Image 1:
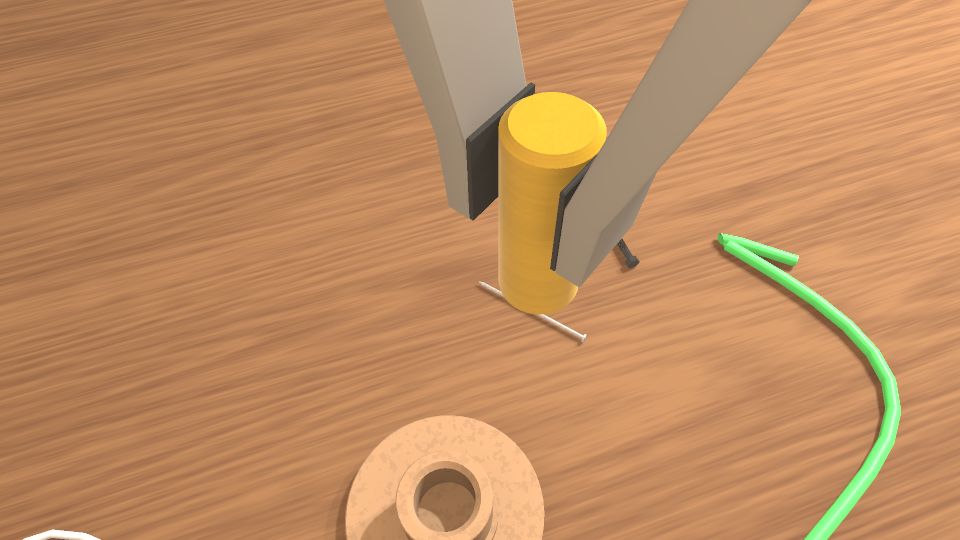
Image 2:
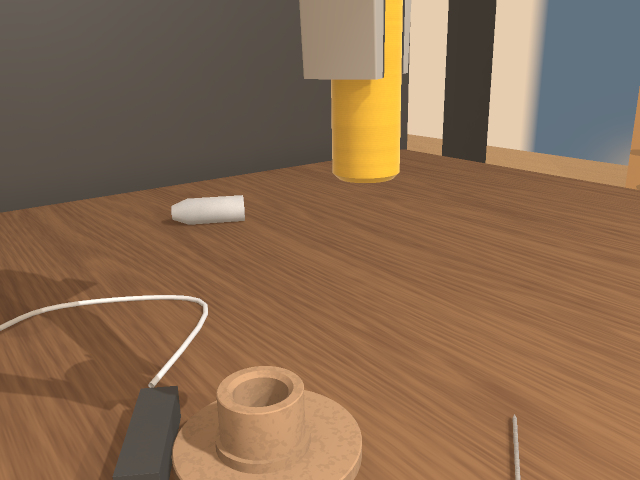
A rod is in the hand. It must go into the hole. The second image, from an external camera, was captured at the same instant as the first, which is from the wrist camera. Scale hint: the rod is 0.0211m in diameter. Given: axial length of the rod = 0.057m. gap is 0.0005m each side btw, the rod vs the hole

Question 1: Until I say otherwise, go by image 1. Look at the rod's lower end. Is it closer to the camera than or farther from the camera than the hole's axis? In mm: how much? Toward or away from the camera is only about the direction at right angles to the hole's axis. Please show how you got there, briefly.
Image 1: tip at (538, 284), hole at (444, 497)
Image 2: tip at (365, 177), hole at (260, 387)
Let g be the gap along the axis, d the offset away from image 1's camera, and s the offset to the right in image 1
s ≈ 31.0 mm
In image 1 it looks 45.5 mm out along the axis: 0.27 g + 0.94 d - 0.23 s = 45.5
In image 2 it looks 61.7 mm out along the axis: 0.85 g + 0.11 d - 0.52 s = 61.7
Solving: g = 87.6 mm, d = 30.8 mm
So: Farther, 30.8 mm
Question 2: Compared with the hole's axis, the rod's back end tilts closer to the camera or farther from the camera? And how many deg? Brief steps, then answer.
If it were straight, the rod would be seen about 33° from end-on
It's seen about 33° from end-on
Its back end leans 33 - 33 = 0°
So: 0°
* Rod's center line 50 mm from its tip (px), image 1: (550, 148)
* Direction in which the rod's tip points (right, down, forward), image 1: [0.03, 0.56, 0.83]
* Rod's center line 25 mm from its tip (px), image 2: (366, 96)
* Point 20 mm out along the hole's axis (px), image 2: (257, 342)
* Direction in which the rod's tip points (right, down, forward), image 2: [0.02, 0.95, 0.31]
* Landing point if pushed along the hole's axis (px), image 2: (364, 414)
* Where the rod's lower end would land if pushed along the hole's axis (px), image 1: (525, 410)
